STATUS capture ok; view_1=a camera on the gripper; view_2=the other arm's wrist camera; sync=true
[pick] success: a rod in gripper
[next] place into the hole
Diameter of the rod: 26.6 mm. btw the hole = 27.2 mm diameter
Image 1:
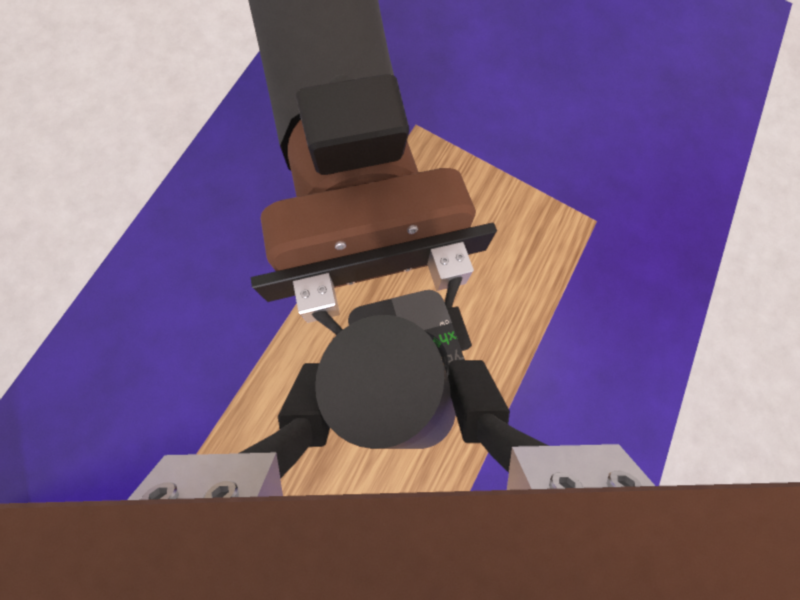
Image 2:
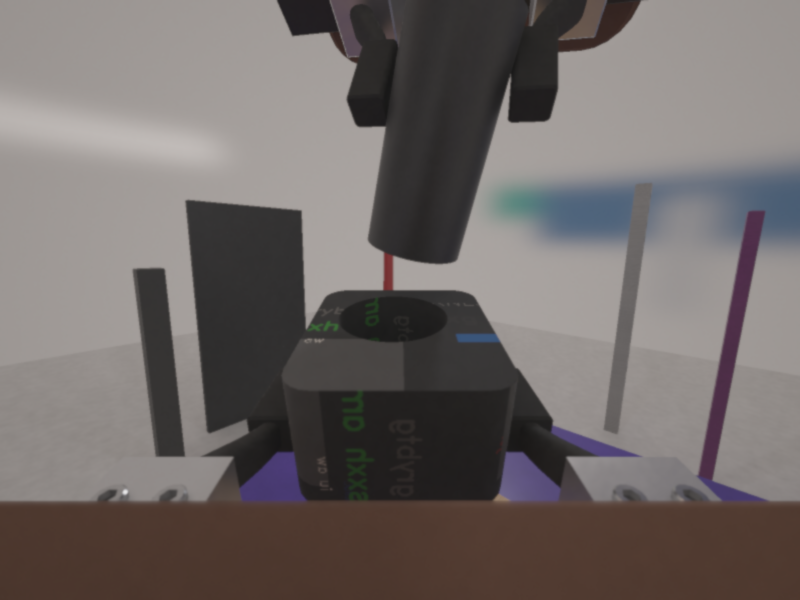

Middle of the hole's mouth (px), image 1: (415, 360)
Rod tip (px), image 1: (417, 407)
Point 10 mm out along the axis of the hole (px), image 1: (416, 354)
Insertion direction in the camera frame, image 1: [-0.01, 0.40, 0.91]
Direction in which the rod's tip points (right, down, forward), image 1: [0.19, 0.40, 0.89]
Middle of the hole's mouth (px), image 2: (393, 316)
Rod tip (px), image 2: (413, 246)
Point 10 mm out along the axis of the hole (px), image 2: (392, 278)
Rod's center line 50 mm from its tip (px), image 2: (460, 36)
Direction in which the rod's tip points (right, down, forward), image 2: [-0.20, 0.89, 0.42]
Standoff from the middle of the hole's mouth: 13.3 mm
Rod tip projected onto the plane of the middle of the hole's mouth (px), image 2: (412, 290)
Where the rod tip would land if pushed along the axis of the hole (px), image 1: (415, 411)

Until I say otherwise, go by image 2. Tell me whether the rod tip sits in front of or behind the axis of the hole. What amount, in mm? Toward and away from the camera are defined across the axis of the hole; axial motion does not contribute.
Behind, 19.1 mm

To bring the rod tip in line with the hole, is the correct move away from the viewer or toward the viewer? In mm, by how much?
Toward, 19.1 mm

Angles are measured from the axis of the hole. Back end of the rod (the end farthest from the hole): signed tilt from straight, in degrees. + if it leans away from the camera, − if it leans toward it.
-3°

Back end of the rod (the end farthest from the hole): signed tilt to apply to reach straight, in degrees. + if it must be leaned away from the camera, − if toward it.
3°

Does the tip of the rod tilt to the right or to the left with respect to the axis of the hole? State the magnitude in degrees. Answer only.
Left, 11°

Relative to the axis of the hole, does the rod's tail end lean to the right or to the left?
Right
